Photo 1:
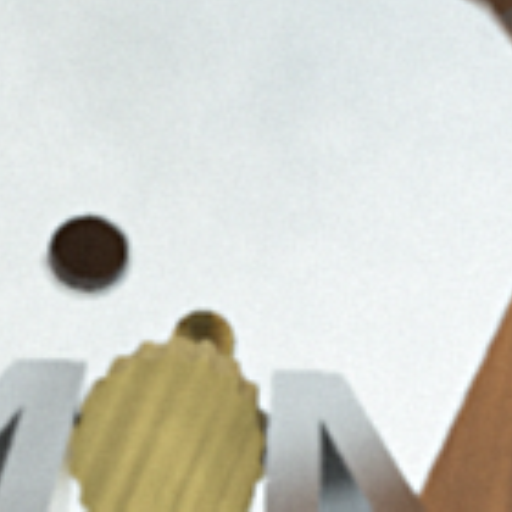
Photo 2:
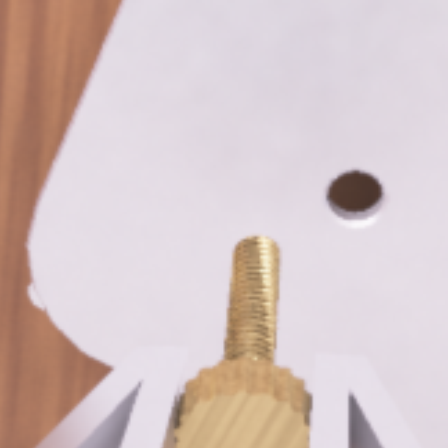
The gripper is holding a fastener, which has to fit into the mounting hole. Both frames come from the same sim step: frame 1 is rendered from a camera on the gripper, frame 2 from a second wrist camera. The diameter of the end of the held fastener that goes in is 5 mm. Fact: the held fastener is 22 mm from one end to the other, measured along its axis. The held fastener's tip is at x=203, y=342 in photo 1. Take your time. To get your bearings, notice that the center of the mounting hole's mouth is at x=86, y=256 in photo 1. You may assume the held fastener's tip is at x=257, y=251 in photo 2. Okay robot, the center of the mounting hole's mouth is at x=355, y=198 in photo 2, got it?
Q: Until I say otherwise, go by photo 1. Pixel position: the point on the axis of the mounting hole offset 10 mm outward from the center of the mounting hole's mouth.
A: x=67, y=319
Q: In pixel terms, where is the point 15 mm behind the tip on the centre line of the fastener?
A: x=180, y=413
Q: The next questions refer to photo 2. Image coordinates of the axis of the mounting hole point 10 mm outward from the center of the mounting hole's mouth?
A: x=355, y=249
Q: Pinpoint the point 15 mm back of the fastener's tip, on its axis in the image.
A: x=248, y=371
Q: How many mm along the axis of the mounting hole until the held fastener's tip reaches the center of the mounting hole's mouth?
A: 11.6 mm
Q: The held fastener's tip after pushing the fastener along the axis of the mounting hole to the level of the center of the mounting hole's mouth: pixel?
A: x=264, y=191
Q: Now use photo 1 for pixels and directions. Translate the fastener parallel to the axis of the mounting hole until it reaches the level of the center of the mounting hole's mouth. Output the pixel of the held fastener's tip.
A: x=215, y=266
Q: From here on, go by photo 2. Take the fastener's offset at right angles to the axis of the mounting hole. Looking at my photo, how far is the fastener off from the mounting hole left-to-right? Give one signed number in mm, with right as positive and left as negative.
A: -10.1 mm
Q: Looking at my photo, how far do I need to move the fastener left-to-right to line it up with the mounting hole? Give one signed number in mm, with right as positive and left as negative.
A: +10.1 mm
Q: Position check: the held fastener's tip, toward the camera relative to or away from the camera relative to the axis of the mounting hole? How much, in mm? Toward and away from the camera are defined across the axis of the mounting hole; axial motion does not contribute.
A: 0.2 mm toward
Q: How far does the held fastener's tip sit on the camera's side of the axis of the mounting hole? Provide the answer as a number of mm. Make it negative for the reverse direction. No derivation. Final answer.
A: 0.2
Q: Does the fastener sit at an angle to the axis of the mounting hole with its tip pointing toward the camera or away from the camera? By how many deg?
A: 11.6° toward
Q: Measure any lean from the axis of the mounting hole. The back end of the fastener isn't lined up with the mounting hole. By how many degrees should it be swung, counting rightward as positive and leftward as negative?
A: -1.8°
